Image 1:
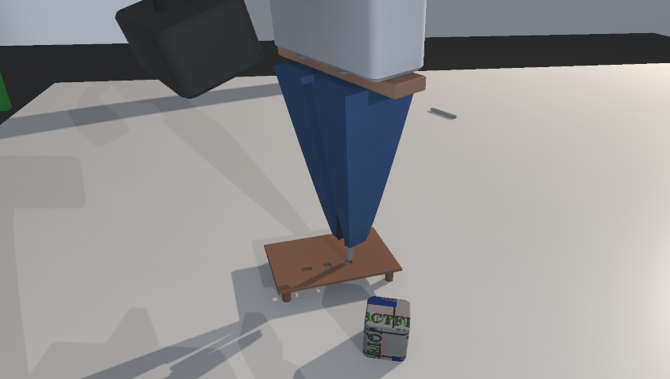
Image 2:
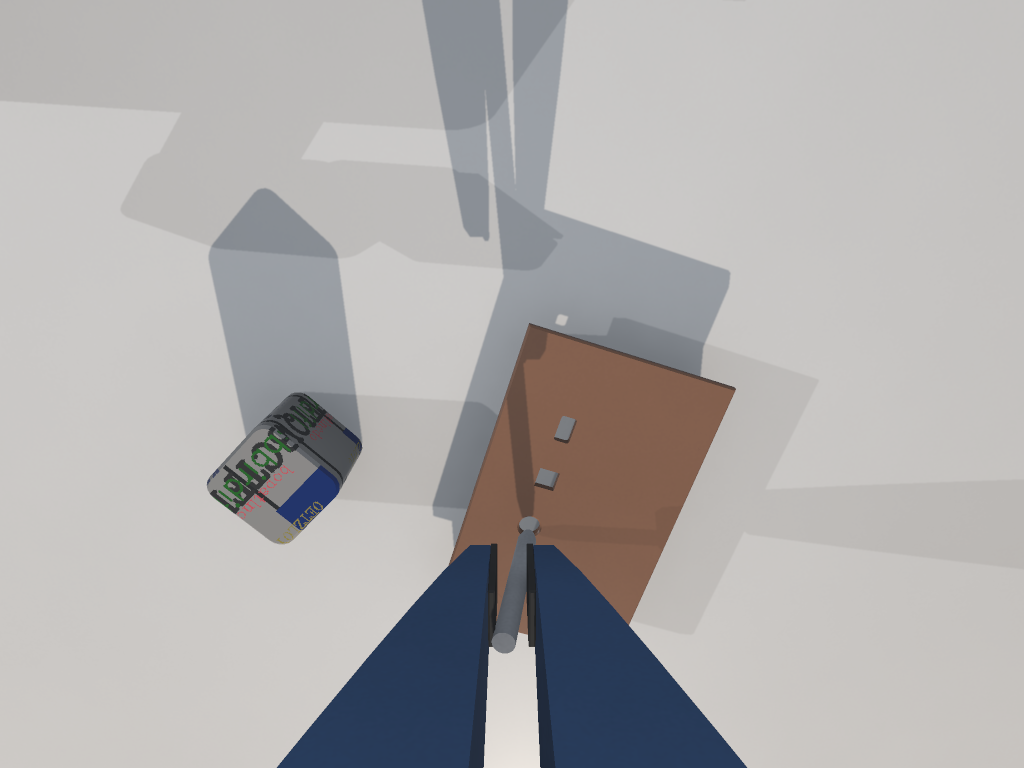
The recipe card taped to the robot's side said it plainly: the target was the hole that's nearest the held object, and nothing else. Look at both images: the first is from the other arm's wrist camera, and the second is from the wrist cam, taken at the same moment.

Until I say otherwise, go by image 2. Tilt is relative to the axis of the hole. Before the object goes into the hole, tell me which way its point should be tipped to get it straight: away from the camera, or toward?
Toward

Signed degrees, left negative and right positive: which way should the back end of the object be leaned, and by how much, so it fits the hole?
+8°

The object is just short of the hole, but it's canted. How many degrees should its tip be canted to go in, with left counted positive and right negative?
+8°

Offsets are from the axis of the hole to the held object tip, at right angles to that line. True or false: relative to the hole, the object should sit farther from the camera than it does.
False

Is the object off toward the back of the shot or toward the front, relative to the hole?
Toward the back
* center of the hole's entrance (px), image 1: (347, 261)
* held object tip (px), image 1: (349, 259)
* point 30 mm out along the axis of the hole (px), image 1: (349, 220)
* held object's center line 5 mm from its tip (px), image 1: (349, 253)
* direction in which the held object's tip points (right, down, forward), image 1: [-0.06, 0.80, 0.59]
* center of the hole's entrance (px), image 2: (529, 526)
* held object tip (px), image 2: (528, 534)
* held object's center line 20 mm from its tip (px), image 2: (516, 584)
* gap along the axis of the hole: 1.9 mm
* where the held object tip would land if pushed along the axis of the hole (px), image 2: (528, 530)
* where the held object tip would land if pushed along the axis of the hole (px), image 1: (349, 261)

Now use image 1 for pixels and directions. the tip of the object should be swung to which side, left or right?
right

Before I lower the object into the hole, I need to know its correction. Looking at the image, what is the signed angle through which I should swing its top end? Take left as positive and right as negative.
3°
